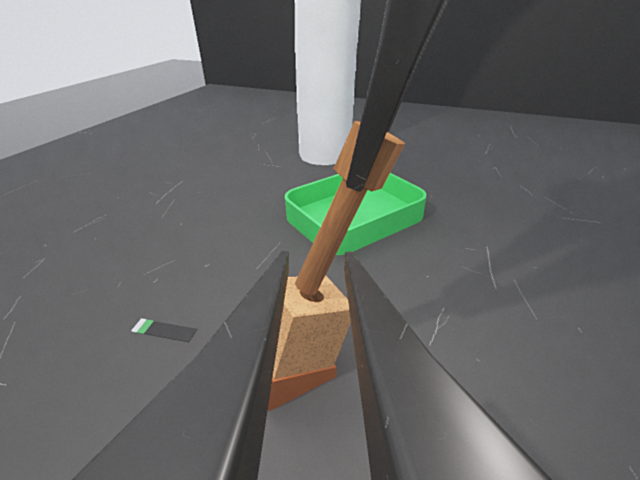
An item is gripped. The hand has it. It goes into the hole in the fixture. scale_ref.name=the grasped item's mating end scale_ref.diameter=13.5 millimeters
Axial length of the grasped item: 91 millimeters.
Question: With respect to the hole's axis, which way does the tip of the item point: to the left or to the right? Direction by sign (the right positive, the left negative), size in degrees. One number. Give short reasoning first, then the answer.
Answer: Tip at [306, 286]
50 mm back along its center line: [343, 209]
If it were straight, that would be at [332, 204]
The difference has a component of 11.8 px to the right
At about 2.0 px/mm, that's 11.8 / 2.0 = 5.9 mm
Its back end leans asin(5.9 / 50) = 7° that way, so its tip points to the left
So: -7
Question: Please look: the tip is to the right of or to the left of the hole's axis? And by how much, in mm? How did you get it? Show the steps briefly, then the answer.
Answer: Tip at [306, 286], hole at [311, 294]
Gap along the axis ≈ 3.6 mm
Pushed straight in, it lands at [304, 292]
Its miss has a component of 7.7 px to the left
Scale that way ≈ 1.8 px/mm
Offset = 7.7 / 1.8 = 4.3 mm
So: 4.3 mm left
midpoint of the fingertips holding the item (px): [357, 183]
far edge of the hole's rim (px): [313, 288]
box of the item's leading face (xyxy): [294, 279, 317, 294]
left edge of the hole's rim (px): [299, 290]
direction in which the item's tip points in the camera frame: [-0.39, 0.83, 0.40]
